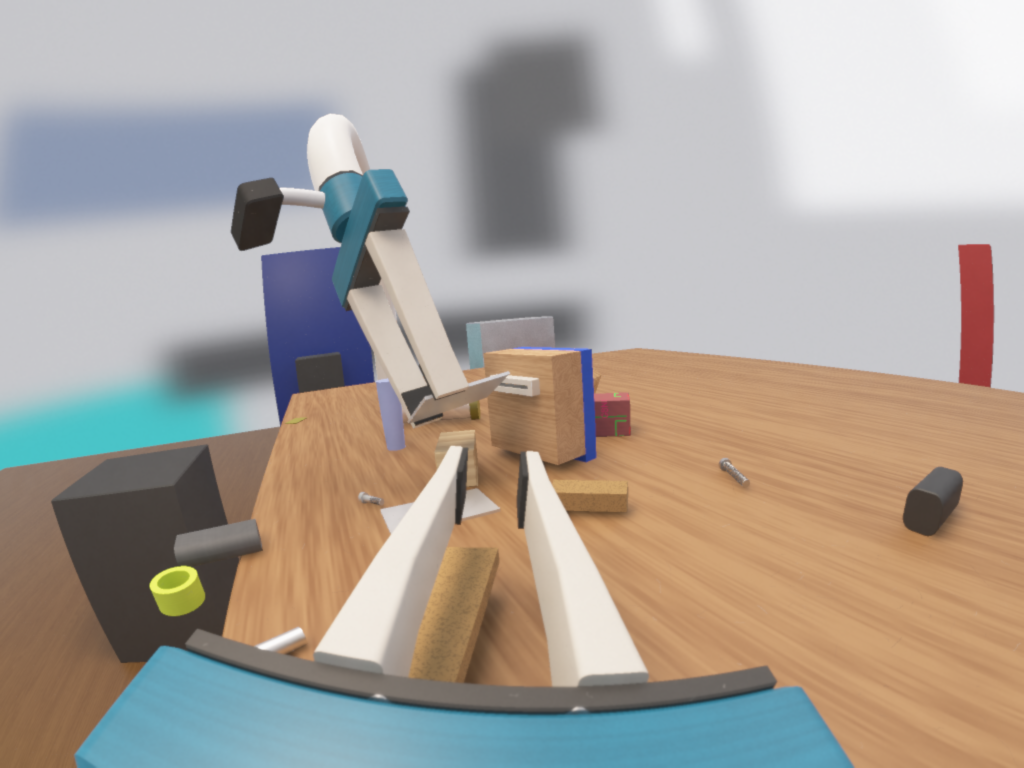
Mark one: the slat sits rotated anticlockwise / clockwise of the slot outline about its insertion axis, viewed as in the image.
anticlockwise

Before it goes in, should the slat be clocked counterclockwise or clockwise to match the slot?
clockwise

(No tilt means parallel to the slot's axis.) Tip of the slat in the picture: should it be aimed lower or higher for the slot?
lower

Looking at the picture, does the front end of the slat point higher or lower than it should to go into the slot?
higher

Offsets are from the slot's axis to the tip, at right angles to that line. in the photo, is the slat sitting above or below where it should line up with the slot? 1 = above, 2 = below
1

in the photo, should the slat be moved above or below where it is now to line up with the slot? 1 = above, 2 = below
2

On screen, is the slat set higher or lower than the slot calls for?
higher
